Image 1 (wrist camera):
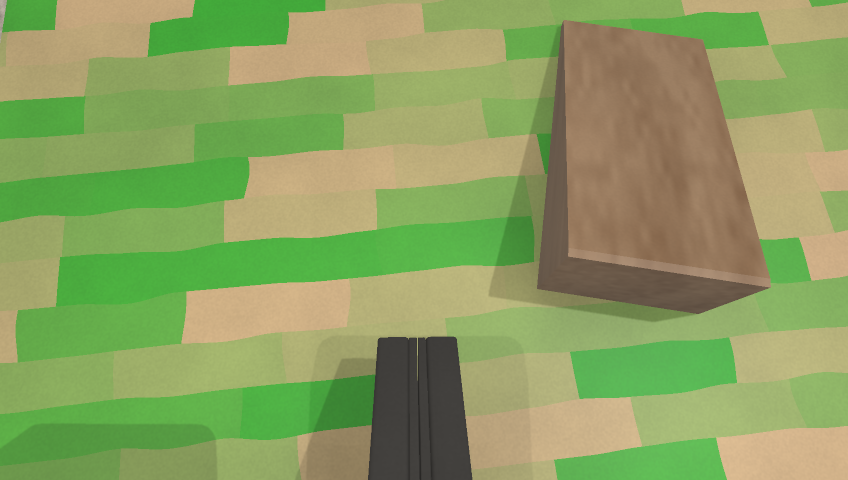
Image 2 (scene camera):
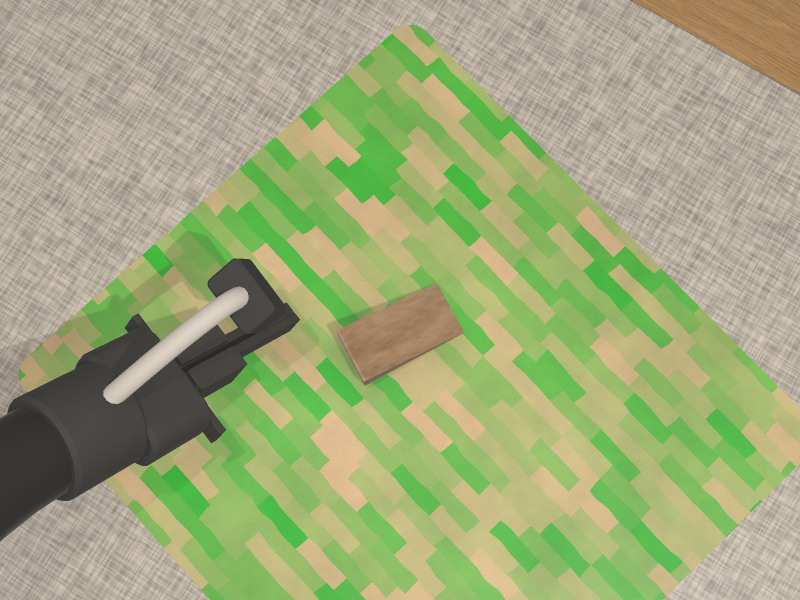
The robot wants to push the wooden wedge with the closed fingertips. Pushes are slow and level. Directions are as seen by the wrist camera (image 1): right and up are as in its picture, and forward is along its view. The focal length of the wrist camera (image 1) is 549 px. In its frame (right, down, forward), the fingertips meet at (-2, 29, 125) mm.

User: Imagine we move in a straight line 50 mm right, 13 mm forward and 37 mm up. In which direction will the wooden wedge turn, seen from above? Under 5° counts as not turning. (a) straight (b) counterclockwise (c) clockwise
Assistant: b
